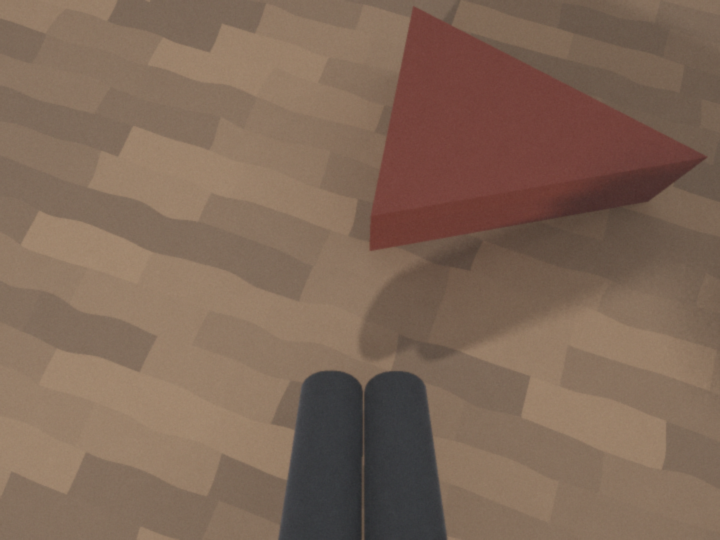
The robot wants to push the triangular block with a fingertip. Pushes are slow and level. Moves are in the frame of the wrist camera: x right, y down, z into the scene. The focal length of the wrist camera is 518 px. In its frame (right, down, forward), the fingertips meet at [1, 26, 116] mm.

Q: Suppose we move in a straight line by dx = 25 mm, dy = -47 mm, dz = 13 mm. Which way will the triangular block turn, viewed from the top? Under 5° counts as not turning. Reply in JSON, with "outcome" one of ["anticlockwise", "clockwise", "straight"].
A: {"outcome": "clockwise"}
